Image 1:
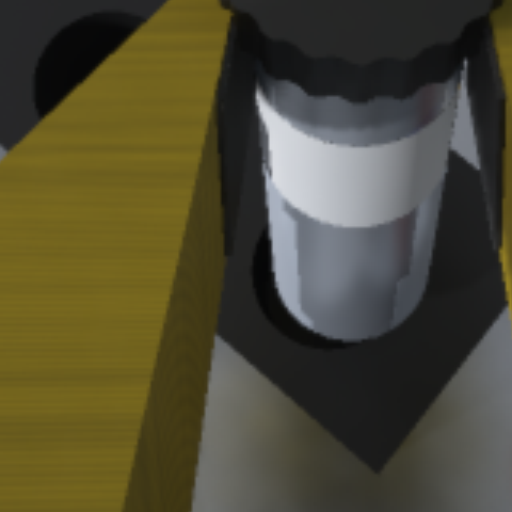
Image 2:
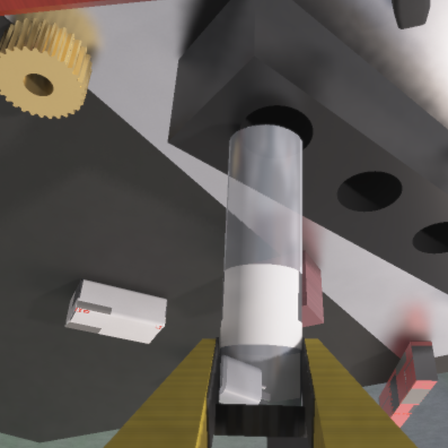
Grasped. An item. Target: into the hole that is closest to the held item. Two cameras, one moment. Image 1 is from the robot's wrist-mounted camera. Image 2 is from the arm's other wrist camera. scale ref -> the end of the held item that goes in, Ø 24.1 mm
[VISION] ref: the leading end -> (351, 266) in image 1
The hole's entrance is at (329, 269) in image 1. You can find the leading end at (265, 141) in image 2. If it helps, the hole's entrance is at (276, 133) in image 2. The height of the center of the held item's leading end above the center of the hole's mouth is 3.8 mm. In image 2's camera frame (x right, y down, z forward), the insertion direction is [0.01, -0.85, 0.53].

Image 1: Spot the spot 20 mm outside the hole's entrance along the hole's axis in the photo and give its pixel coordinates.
(327, 255)

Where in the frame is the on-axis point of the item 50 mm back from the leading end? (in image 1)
(356, 123)

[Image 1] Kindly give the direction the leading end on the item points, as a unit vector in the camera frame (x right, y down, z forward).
[-0.03, 0.55, 0.84]

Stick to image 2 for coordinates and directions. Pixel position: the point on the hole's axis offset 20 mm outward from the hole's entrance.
(276, 179)

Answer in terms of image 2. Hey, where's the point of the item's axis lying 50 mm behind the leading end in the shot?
(262, 288)

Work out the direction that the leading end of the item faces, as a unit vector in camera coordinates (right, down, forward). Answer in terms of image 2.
[0.02, -0.96, 0.30]

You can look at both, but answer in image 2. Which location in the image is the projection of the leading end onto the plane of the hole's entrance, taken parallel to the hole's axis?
(265, 133)

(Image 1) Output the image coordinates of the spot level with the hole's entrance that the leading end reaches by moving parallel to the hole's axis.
(351, 269)

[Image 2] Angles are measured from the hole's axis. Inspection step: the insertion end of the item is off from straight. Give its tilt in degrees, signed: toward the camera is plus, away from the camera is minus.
15°

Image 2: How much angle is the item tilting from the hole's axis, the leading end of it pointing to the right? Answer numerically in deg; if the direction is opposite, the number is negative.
1

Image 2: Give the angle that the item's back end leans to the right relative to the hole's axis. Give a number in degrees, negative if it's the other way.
-1
